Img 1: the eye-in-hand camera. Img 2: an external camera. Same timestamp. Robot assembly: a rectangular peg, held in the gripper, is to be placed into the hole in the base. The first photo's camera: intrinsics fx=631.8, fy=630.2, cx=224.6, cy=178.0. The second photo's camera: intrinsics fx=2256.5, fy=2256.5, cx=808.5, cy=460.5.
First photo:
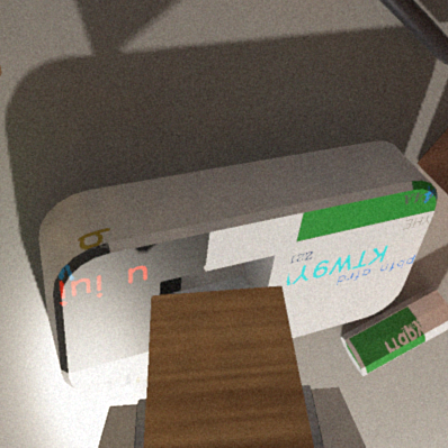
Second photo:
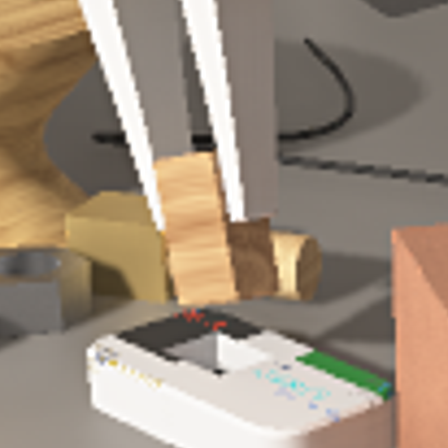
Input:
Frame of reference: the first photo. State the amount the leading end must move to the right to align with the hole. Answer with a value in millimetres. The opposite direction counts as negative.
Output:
1.2

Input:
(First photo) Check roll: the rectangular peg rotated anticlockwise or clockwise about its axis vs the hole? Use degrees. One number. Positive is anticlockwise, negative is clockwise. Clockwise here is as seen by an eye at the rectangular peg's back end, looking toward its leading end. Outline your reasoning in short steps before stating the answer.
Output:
Across its leading end, its midline runs from (162, 324) to (274, 315)
Matched to the hole, that would run from (162, 319) to (274, 320)
So it's rolled about 7° anticlockwise
Answer: 7

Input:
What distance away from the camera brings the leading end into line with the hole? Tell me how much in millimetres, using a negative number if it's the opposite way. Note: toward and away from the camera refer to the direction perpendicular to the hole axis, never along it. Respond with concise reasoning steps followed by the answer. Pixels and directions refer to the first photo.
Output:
The first photo: leading end at (218, 319), hole at (215, 298)
The second photo: leading end at (230, 300), hole at (218, 353)
Let g be the gap along the axis, d the offset away from the first photo's camera, and s the offset to the right in the first photo
s ≈ -1.2 mm
In the first photo it looks 3.9 mm out along the axis: 0.82 g + 0.57 d = 3.9
In the second photo it looks 14.8 mm out along the axis: 0.92 g - 0.33 d - 0.2 s = 14.8
Solving: g = 12.1 mm, d = -10.5 mm
Answer: 10.5

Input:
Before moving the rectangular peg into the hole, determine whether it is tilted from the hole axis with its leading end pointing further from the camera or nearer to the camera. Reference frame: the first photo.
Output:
Further

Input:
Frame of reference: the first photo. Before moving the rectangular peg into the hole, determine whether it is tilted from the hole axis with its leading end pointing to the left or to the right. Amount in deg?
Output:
Right, 15°
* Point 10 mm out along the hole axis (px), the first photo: (233, 335)
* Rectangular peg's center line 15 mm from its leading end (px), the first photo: (223, 384)
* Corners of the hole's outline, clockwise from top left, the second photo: (161, 350), (216, 332), (274, 356), (219, 376)
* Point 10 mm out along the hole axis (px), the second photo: (216, 321)
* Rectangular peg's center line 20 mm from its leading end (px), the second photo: (218, 231)
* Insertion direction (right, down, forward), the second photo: [-0.05, 0.90, 0.43]
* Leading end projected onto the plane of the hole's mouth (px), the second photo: (233, 339)
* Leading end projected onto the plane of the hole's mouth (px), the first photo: (197, 274)

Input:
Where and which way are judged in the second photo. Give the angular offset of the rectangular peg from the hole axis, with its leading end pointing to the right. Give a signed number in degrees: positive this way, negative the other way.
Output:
7

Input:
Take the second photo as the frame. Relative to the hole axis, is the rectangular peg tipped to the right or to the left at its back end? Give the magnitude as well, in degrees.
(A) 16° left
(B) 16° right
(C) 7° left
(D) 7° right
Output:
C
